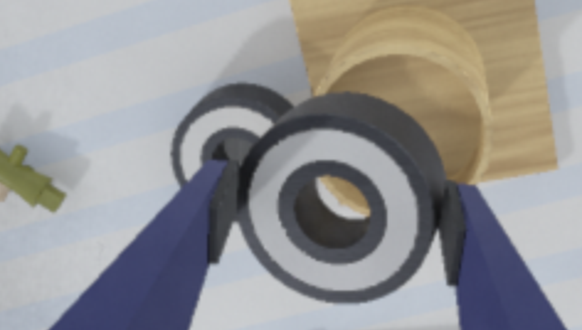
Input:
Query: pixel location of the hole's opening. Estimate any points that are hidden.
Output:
(398, 138)
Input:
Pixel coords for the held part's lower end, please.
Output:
(351, 184)
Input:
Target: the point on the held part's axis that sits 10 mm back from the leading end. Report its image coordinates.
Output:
(338, 203)
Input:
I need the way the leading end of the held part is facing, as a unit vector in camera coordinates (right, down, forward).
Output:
[0.24, -0.37, 0.90]
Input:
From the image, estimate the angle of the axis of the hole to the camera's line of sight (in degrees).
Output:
19
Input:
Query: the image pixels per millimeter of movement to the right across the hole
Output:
4.2
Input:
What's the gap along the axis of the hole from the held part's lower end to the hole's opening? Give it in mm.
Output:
30 mm
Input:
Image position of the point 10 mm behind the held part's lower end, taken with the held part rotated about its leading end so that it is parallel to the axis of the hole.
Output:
(346, 203)
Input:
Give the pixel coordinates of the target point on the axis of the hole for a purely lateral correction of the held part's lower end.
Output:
(390, 185)
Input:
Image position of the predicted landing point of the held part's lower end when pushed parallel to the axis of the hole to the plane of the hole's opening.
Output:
(364, 137)
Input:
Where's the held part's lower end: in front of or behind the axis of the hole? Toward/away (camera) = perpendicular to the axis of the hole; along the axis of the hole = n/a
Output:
Behind
